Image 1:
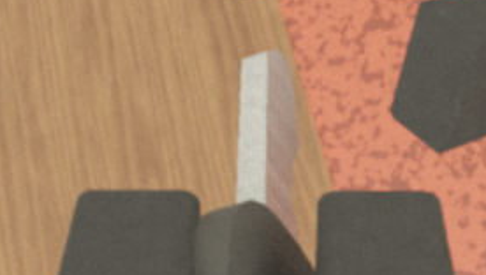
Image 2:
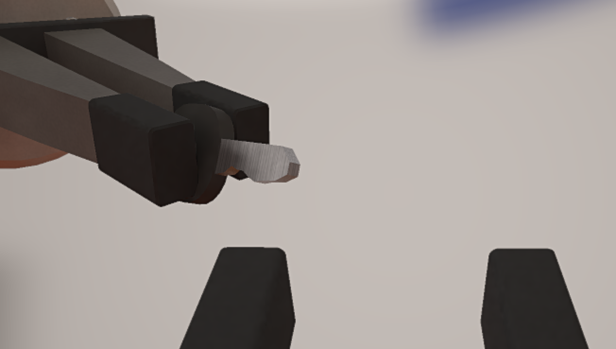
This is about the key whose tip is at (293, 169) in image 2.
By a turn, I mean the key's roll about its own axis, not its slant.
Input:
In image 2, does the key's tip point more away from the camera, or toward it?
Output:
Toward
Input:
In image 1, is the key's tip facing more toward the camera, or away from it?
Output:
Away
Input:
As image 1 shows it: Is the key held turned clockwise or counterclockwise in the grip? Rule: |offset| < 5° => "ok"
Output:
Counterclockwise
